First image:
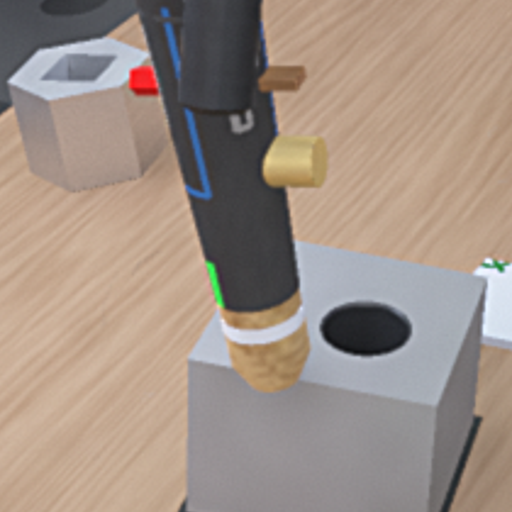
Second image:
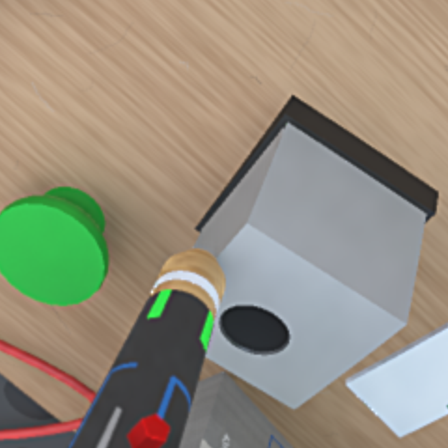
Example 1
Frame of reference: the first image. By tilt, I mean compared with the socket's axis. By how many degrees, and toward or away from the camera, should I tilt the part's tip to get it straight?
3 degrees, away from the camera.
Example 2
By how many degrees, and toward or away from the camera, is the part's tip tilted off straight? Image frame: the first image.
3 degrees, toward the camera.
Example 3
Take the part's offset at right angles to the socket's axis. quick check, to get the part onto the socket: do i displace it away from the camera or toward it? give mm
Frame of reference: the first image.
away from the camera, 14.4 mm
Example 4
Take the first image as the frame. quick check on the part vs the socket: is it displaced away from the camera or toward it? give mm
toward the camera, 14.4 mm
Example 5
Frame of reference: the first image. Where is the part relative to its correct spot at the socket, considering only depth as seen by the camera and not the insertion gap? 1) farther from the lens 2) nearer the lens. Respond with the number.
2
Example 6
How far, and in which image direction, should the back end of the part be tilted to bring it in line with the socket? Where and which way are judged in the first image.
11° to the right
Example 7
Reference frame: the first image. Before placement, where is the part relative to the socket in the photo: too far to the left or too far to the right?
It's too far to the left.
